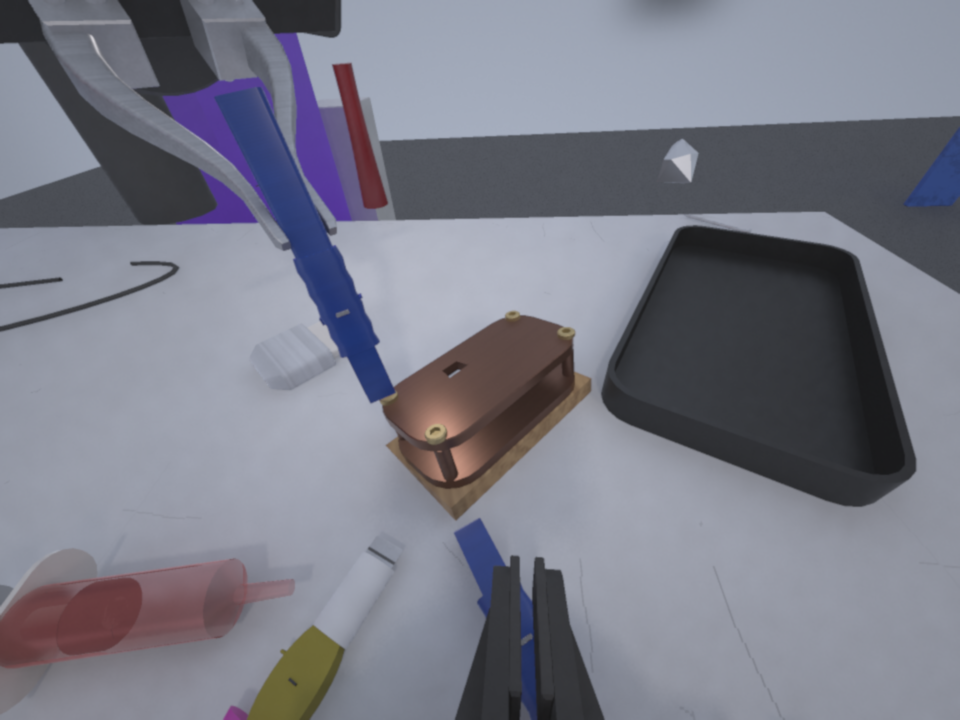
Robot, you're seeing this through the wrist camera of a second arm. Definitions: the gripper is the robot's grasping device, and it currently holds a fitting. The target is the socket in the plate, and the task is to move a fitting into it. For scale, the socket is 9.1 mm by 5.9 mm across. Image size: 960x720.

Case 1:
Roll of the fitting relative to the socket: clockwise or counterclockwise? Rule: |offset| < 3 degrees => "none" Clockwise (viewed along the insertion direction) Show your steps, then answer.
Across its tip, its midline runs from (369, 399) to (394, 389)
Matched to the socket, that would run from (371, 401) to (393, 387)
So it's rolled about 20° clockwise
Answer: Clockwise

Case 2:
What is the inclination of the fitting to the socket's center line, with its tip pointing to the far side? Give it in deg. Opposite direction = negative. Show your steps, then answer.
Tip at (382, 394)
50 mm back along its center line: (311, 245)
If it were straight, that would be at (317, 246)
The difference has a component of 4.7 px to the far side
At about 0.93 px/mm, that's 4.7 / 0.93 = 5.1 mm
Its tail end leans asin(5.1 / 50) = 6° that way, so its tip points to the near side
Answer: -6

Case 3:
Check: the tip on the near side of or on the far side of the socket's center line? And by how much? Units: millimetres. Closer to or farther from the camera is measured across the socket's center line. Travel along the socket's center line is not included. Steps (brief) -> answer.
Tip at (382, 394), socket at (454, 368)
Gap along the axis ≈ 4.1 mm
Pushed straight in, it lands at (386, 403)
Its miss has a component of 10.6 px to the near side
Scale that way ≈ 1.65 px/mm
Offset = 10.6 / 1.65 = 6.4 mm
Answer: 6.4 mm to the near side

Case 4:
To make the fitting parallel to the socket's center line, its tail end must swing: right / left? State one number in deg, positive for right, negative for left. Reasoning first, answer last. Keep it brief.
Tip at (382, 394)
50 mm back along its center line: (311, 245)
If it were straight, that would be at (317, 246)
The difference has a component of 7.4 px left
At about 4.02 px/mm, that's 7.4 / 4.02 = 1.8 mm
Its tail end leans asin(1.8 / 50) = 2° that way, so its tip points right
Answer: +2
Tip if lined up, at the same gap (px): (451, 359)
